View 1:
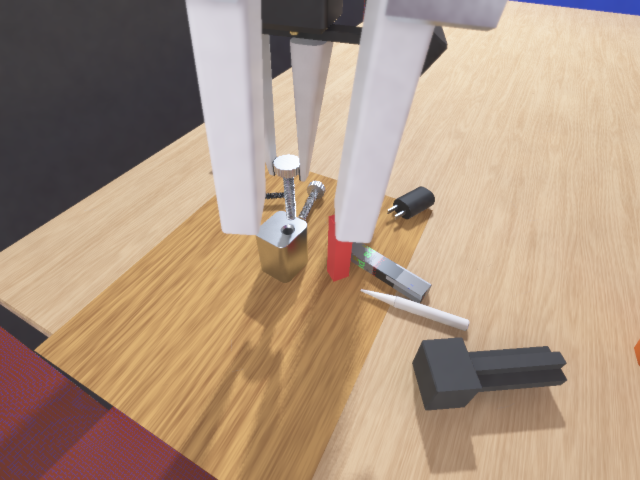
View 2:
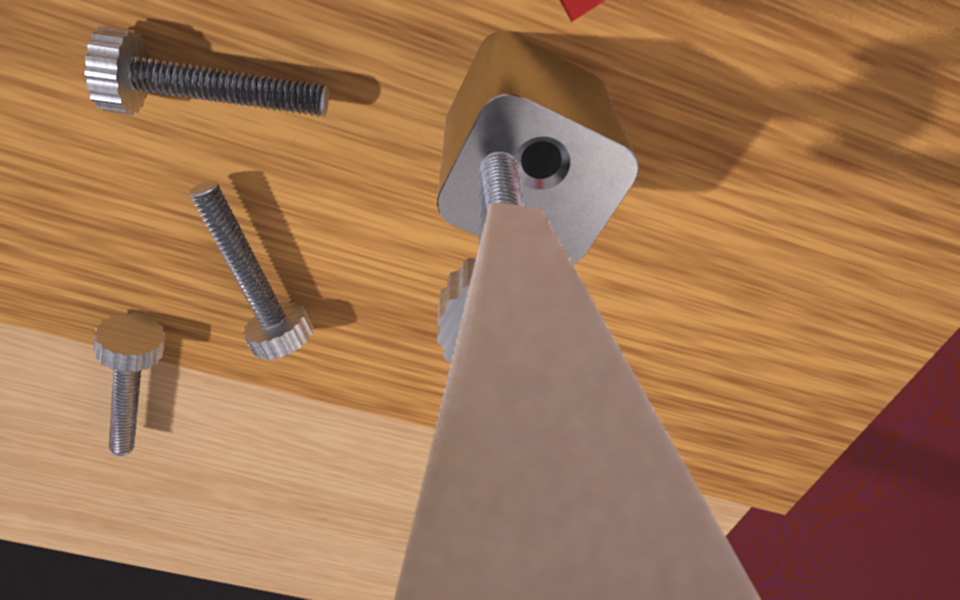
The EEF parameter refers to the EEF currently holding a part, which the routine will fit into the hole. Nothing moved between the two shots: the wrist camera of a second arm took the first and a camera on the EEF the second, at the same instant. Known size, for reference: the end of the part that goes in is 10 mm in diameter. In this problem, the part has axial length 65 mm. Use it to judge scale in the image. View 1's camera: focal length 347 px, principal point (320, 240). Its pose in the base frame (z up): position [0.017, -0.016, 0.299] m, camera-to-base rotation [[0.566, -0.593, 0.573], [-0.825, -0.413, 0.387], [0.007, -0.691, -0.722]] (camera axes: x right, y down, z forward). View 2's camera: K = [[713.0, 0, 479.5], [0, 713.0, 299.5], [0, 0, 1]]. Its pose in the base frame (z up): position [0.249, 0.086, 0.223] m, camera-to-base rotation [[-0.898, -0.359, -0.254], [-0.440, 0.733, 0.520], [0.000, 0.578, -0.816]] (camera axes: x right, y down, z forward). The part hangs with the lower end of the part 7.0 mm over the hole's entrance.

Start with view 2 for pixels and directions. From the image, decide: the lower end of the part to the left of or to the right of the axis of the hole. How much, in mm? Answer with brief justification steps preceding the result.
Leading end at (499, 169), hole at (541, 163)
Gap along the axis ≈ 7.0 mm
Pushed straight in, it lands at (498, 157)
Its miss has a component of 42.2 px to the left
Scale that way ≈ 4.0 px/mm
Offset = 42.2 / 4.0 = 10.6 mm
So: 10.6 mm left

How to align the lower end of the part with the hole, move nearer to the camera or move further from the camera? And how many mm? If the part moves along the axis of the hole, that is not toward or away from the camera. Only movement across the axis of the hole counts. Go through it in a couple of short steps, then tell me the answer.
View 2: leading end at (499, 169), hole at (541, 163)
View 1: leading end at (291, 217), hole at (287, 229)
Let g be the gap along the axis, d the offset away from view 2's camera, and s the offset to the right in view 2
s ≈ -10.6 mm
In view 2 it looks -0.4 mm out along the axis: 0.42 g + 0.9 d + 0.06 s = -0.4
In view 1 it looks 12.0 mm out along the axis: 0.71 g + 0.09 d - 0.69 s = 12.0
Solving: g = 7.0 mm, d = -3.0 mm
So: 3.0 mm further
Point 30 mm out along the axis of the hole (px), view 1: (285, 206)
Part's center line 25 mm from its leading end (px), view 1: (289, 197)
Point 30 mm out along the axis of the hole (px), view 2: (551, 222)
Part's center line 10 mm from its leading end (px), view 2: (500, 188)
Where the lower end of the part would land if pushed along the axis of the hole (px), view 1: (291, 222)

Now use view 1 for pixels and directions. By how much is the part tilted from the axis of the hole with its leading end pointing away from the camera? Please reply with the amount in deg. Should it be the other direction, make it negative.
0
